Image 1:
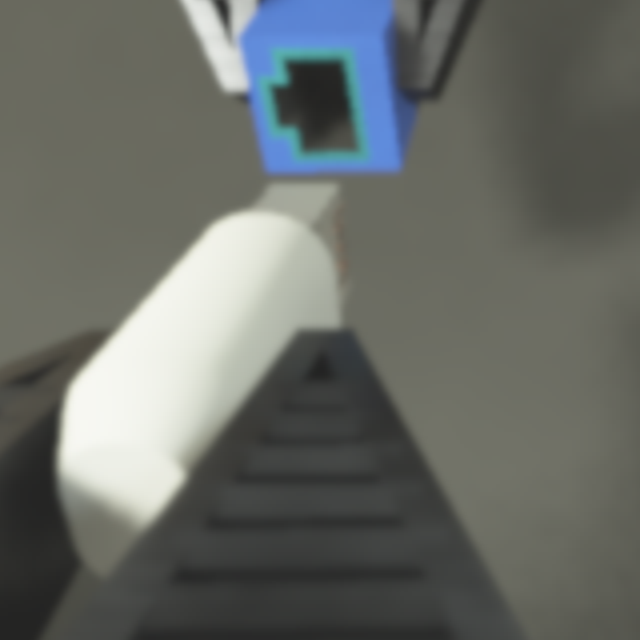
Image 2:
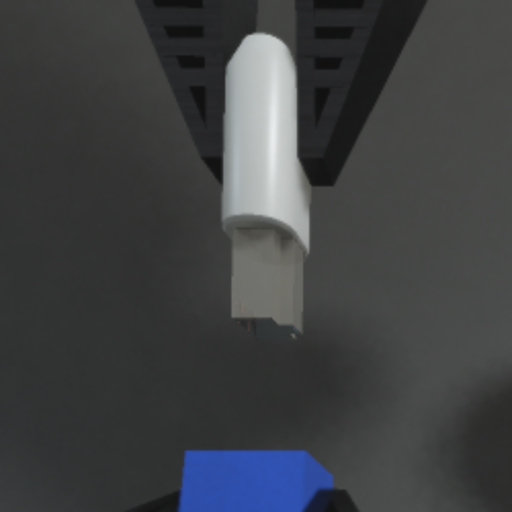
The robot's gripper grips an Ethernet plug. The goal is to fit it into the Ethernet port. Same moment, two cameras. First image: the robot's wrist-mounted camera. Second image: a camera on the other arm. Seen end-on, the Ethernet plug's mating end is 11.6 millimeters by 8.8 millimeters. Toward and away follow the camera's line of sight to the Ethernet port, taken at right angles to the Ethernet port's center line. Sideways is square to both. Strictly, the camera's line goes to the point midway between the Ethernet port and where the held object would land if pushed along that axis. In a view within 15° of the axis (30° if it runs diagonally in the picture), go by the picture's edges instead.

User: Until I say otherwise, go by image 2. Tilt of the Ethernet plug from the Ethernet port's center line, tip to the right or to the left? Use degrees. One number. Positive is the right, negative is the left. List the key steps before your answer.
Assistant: Tip at (265, 331)
30 mm back along its center line: (269, 159)
If it were straight, that would be at (277, 178)
The difference has a component of 9.0 px to the left
At about 6.16 px/mm, that's 9.0 / 6.16 = 1.5 mm
Its tail end leans asin(1.5 / 30) = 3° that way, so its tip points to the right
=> +3

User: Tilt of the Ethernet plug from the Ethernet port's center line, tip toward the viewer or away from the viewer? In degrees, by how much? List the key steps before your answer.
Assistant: Tip at (265, 331)
30 mm back along its center line: (269, 159)
If it were straight, that would be at (277, 178)
The difference has a component of 19.0 px toward the viewer
At about 4.13 px/mm, that's 19.0 / 4.13 = 4.6 mm
Its tail end leans asin(4.6 / 30) = 9° that way, so its tip points away from the viewer
=> 9° away

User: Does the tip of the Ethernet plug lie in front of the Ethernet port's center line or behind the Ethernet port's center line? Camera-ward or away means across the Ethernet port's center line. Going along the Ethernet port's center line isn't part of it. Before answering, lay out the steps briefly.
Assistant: Image 2: tip at (265, 331), Ethernet port at (267, 464)
Image 1: tip at (313, 237), Ethernet port at (322, 106)
Let g be the gap along the axis, d the offset away from image 2's camera, and s the offset to the right in image 2
s ≈ -1.8 mm
In image 2 it looks 22.7 mm out along the axis: 0.98 g - 0.22 d = 22.7
In image 1 it looks 4.6 mm across the axis (right is positive): 0.79 d - 0.61 s = 4.6
Solving: g = 24.2 mm, d = 4.4 mm
=> Behind

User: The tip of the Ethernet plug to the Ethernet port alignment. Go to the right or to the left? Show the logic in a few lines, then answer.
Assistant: Tip at (265, 331), Ethernet port at (267, 464)
Gap along the axis ≈ 24.2 mm
Pushed straight in, it lands at (254, 469)
Its miss has a component of 11.9 px to the left
Scale that way ≈ 6.75 px/mm
Offset = 11.9 / 6.75 = 1.8 mm
=> Right
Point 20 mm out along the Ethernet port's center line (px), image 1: (284, 186)
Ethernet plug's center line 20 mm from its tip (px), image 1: (257, 324)
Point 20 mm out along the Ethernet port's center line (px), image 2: (275, 344)
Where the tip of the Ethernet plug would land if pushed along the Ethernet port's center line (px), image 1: (354, 133)

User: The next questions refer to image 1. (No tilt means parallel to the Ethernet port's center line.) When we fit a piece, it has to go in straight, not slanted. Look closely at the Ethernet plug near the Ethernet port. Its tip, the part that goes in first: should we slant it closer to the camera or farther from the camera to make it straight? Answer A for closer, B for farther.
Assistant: A

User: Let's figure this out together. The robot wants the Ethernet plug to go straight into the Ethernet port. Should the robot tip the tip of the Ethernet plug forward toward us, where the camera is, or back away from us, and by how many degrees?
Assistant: Forward toward us, 8 degrees.
